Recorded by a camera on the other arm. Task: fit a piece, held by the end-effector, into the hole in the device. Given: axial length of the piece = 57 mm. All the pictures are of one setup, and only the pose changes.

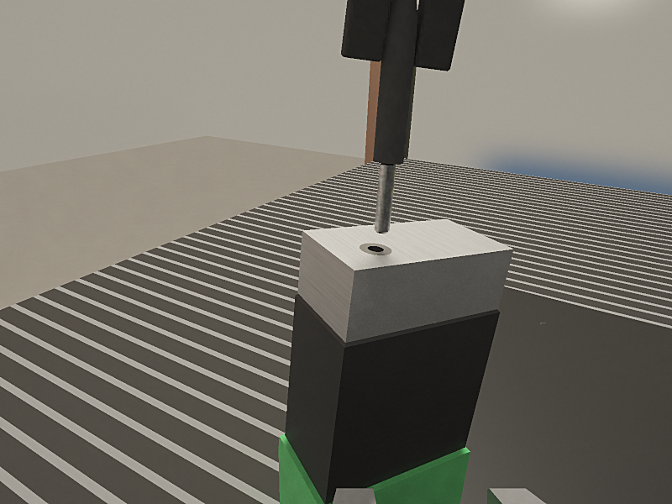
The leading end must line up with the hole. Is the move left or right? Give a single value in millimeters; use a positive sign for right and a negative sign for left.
-1

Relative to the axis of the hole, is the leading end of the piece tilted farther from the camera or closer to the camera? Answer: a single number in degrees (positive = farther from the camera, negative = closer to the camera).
-4
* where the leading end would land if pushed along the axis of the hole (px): [379, 250]

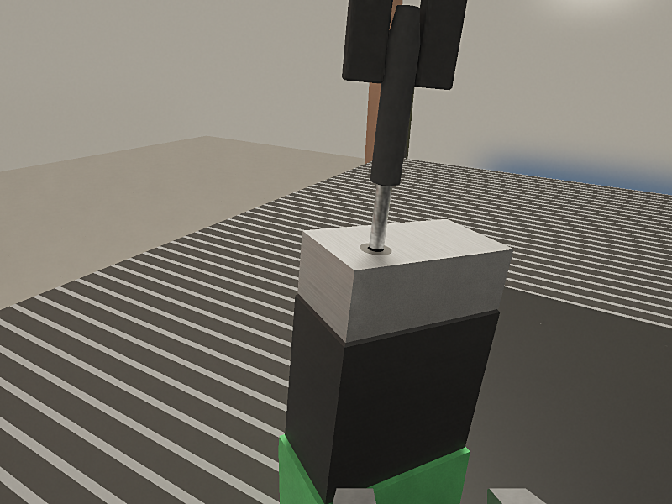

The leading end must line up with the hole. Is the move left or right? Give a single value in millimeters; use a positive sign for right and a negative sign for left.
0

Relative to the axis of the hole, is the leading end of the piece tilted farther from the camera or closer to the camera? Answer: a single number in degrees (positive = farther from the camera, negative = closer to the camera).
1
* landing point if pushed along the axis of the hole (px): [376, 249]

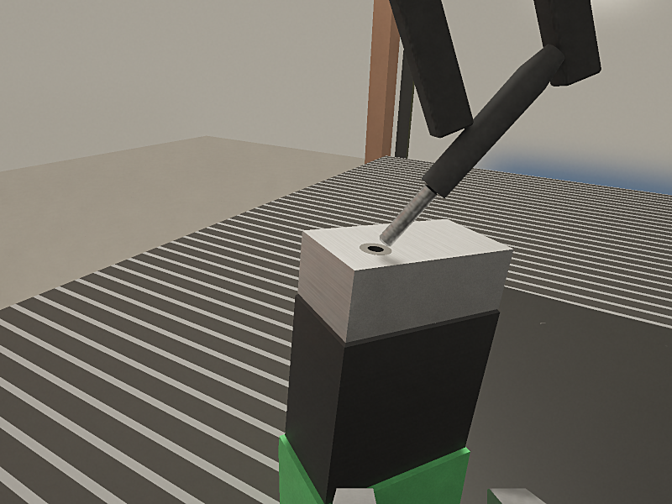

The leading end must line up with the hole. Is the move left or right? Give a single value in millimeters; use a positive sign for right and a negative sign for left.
-2

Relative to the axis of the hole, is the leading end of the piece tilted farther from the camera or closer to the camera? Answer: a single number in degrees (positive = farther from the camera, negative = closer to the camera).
-5
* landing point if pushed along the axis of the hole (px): [381, 255]

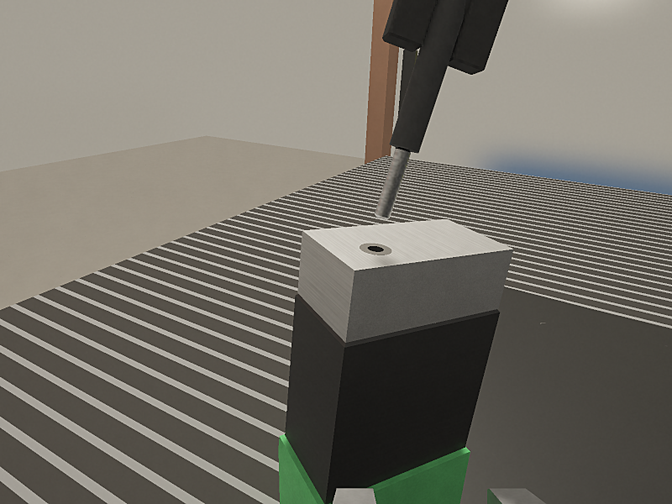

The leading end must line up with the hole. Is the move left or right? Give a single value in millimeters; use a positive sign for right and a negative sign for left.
0

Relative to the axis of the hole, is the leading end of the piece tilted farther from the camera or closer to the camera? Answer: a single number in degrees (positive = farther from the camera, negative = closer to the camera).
-12
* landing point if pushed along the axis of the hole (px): [376, 252]

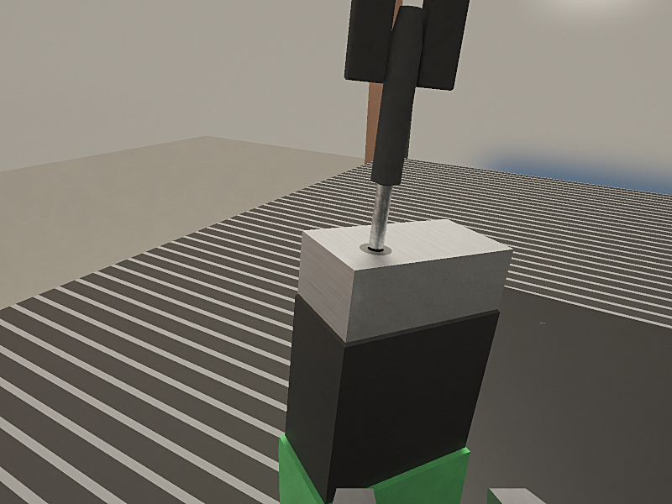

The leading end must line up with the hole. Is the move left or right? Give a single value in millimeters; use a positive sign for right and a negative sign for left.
0

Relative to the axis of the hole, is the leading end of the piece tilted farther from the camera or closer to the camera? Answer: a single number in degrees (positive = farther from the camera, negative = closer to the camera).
0
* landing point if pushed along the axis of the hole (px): [375, 249]
